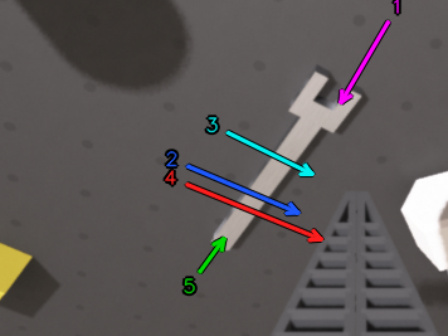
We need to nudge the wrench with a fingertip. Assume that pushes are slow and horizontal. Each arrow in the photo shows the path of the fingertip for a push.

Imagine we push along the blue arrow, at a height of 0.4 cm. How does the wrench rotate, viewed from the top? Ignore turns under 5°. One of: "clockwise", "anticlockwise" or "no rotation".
anticlockwise
